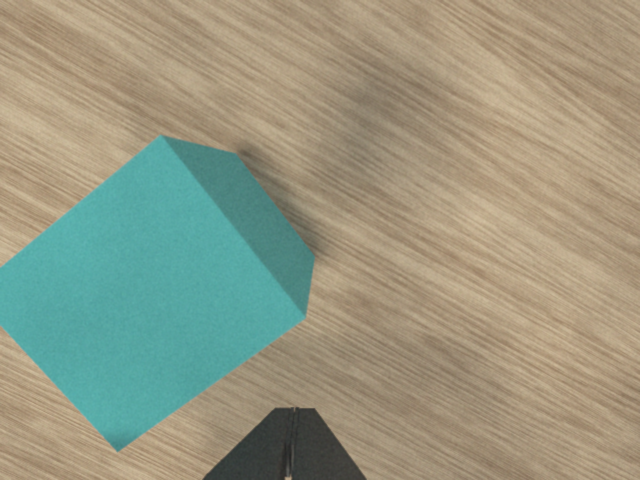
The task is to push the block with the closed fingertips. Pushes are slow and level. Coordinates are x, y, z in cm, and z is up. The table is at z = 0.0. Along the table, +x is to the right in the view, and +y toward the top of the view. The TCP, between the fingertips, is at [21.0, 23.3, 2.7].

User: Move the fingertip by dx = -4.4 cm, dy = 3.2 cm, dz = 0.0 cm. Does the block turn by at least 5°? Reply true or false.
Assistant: true

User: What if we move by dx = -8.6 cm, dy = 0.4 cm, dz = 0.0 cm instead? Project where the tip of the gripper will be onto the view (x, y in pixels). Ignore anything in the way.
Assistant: [30, 406]

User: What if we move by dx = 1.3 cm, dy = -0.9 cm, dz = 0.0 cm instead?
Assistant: [335, 447]
